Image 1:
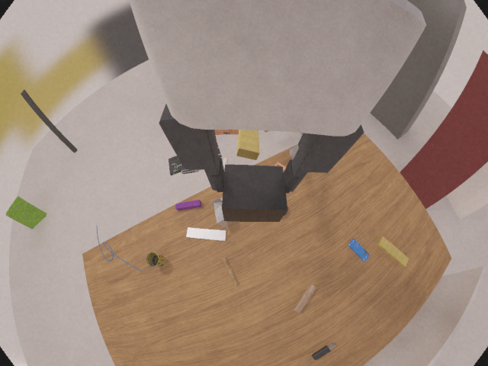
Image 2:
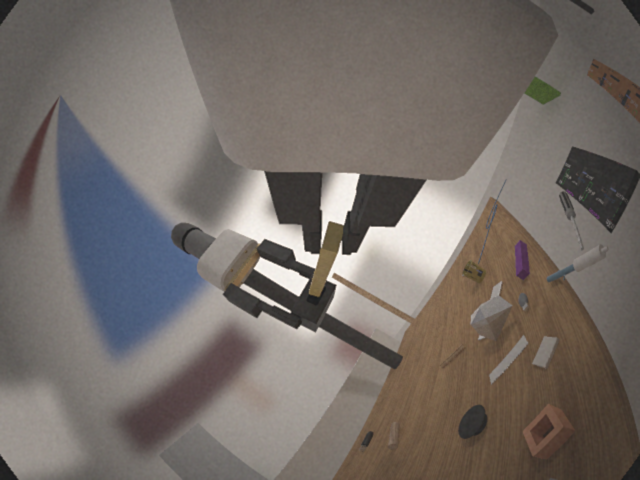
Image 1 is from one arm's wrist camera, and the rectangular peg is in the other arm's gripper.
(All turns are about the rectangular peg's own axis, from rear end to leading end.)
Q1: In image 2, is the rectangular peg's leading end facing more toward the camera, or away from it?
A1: away
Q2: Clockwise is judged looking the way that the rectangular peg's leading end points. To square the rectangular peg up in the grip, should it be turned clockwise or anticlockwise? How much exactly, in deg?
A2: anticlockwise, 13 deg
